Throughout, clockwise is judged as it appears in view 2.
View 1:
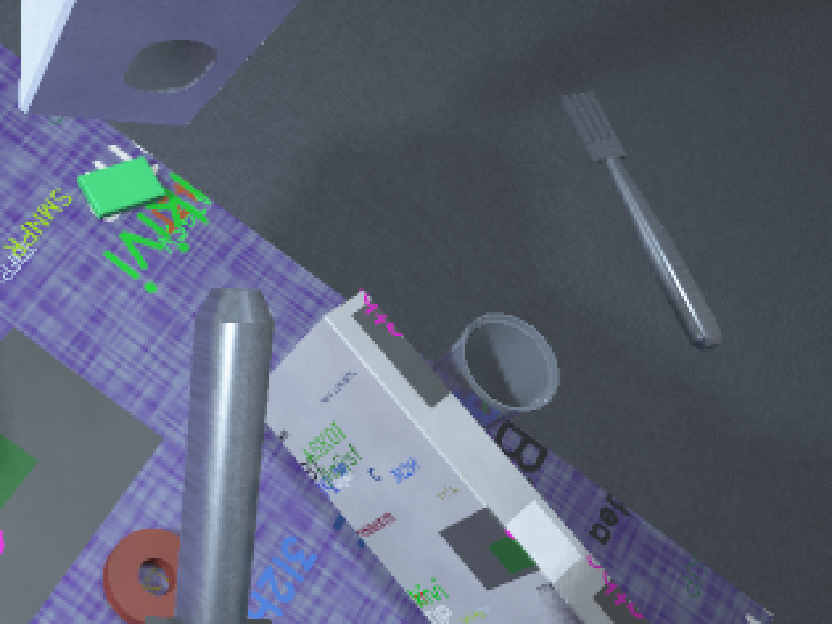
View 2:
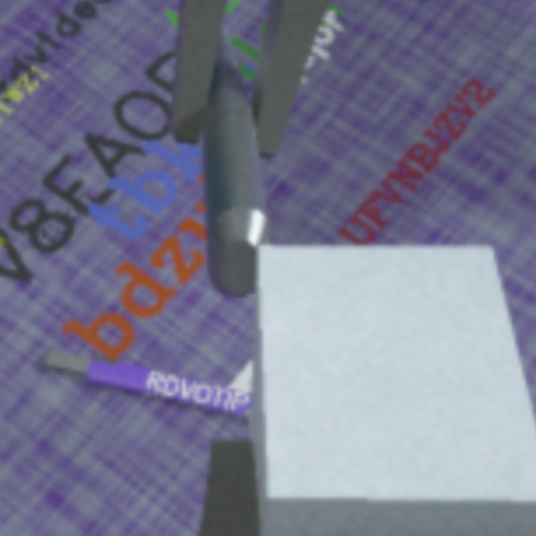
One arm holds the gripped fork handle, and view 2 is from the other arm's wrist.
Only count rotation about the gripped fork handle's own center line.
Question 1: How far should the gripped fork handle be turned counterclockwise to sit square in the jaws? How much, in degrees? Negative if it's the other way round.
-9
